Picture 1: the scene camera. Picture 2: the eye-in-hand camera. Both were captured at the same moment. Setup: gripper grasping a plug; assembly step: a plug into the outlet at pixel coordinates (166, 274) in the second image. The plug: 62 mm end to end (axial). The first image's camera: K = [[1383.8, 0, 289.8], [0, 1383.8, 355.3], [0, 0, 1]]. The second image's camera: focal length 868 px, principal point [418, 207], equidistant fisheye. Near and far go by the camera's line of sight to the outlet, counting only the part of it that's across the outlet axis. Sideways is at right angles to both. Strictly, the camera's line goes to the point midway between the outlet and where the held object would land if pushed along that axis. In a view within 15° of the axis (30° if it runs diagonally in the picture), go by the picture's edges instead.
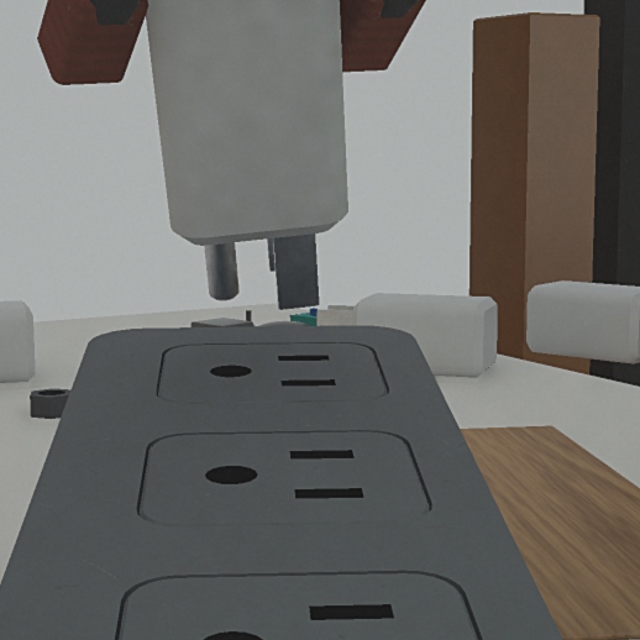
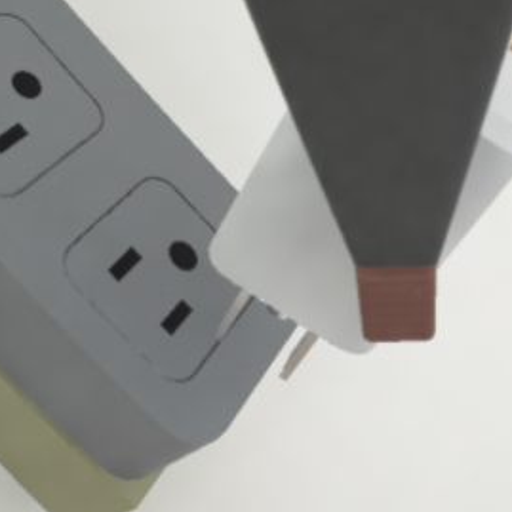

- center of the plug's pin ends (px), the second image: [265, 330]
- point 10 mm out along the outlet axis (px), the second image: [195, 249]
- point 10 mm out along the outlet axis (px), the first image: [270, 304]
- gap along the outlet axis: 7.5 mm

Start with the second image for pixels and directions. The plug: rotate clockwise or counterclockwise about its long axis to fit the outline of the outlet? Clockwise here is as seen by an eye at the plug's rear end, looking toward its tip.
clockwise

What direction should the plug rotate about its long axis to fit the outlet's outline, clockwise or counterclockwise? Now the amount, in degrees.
4° clockwise
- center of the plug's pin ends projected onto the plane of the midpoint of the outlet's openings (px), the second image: [242, 345]

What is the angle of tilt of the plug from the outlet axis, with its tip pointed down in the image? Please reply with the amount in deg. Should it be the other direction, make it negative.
+16

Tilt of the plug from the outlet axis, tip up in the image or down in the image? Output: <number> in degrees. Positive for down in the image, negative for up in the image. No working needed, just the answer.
+16

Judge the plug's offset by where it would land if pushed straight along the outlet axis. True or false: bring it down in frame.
False

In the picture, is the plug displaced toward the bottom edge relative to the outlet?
Yes
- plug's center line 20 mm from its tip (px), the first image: [251, 174]
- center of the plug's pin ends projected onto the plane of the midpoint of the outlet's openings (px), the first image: [261, 337]
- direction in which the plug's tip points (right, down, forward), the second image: [-0.51, 0.68, 0.53]
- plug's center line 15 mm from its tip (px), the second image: [302, 275]
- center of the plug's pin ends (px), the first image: [261, 291]

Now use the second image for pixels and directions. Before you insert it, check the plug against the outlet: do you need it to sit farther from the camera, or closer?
Closer
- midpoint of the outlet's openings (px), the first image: [270, 370]

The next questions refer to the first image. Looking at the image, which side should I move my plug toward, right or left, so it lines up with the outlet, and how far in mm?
Right, 1.3 mm

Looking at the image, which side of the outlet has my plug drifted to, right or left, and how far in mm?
Left, 1.3 mm
